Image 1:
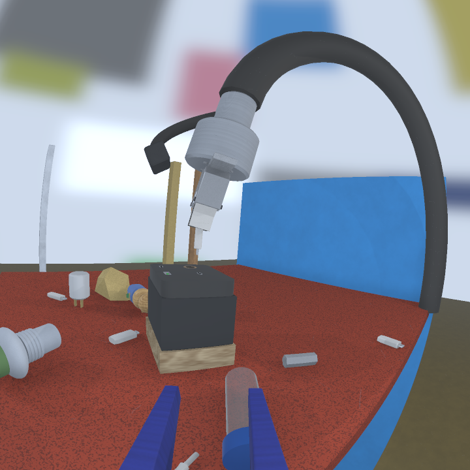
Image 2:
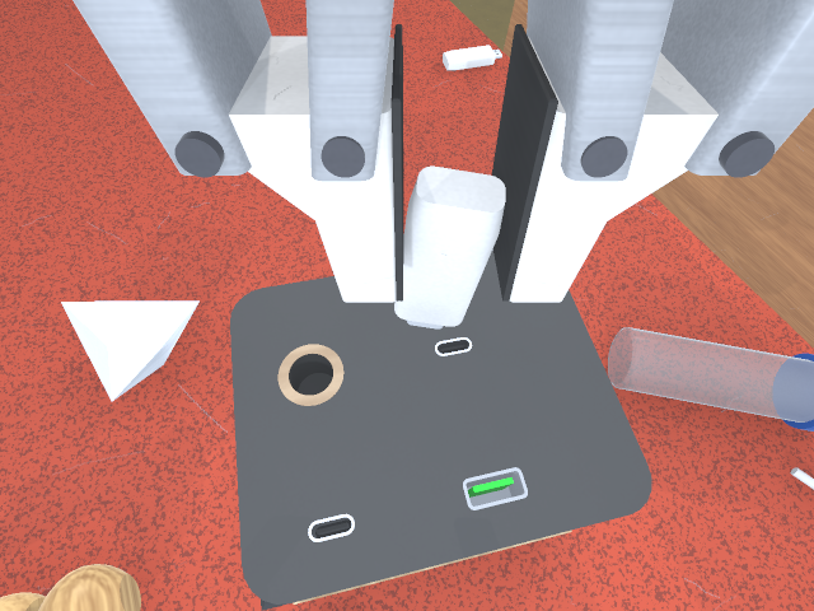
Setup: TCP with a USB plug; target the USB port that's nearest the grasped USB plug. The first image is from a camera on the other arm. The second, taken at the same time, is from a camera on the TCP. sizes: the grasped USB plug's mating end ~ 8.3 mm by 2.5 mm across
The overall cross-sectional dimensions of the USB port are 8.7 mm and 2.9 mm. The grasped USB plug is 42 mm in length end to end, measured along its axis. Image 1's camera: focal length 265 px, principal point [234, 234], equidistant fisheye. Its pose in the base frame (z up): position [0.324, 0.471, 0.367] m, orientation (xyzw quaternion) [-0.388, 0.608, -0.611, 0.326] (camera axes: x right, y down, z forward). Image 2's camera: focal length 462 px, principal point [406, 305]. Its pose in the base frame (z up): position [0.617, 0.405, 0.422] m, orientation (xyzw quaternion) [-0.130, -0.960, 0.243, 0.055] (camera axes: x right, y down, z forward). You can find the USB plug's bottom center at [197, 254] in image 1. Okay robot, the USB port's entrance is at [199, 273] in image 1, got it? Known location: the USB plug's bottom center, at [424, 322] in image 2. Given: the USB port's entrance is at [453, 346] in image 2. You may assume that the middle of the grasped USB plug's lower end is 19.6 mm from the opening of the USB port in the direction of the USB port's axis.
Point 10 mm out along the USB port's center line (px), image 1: [200, 264]
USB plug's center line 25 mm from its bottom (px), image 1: [199, 231]
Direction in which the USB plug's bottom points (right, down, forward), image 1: [-0.10, 0.99, 0.09]
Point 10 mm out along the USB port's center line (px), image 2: [458, 330]
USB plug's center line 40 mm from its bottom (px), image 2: [458, 199]
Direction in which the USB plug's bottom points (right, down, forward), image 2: [-0.09, 0.49, 0.87]
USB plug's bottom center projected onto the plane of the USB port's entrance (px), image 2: [419, 356]
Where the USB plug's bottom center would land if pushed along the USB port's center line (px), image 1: [196, 271]
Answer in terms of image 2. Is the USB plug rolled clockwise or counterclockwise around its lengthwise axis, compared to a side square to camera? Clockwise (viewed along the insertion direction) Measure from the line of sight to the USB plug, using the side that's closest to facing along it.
Counterclockwise
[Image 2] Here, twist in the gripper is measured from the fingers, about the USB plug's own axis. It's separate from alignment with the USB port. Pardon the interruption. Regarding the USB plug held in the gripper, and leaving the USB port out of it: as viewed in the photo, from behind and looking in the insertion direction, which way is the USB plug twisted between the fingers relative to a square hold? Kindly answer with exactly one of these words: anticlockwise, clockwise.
clockwise
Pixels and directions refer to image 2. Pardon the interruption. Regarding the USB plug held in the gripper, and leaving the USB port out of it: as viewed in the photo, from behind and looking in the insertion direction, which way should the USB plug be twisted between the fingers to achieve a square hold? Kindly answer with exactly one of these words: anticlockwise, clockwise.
anticlockwise
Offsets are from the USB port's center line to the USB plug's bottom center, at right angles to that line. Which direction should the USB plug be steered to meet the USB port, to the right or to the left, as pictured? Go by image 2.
It should be steered to the right.
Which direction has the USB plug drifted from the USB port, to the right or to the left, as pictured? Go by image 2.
It has drifted to the left.
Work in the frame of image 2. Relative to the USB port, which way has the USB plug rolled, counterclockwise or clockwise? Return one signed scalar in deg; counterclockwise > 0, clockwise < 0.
-20
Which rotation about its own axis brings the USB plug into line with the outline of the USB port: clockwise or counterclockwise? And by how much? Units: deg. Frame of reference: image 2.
Counterclockwise, 20 degrees
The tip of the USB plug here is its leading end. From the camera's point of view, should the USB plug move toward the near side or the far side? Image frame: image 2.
Toward the far side.
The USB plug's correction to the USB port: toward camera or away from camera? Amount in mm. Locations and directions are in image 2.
Away from camera, 5 mm.
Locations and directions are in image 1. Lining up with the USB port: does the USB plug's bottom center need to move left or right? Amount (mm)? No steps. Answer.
Right, 4 mm
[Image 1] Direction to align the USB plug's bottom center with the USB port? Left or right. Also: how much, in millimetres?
Right, 4 mm
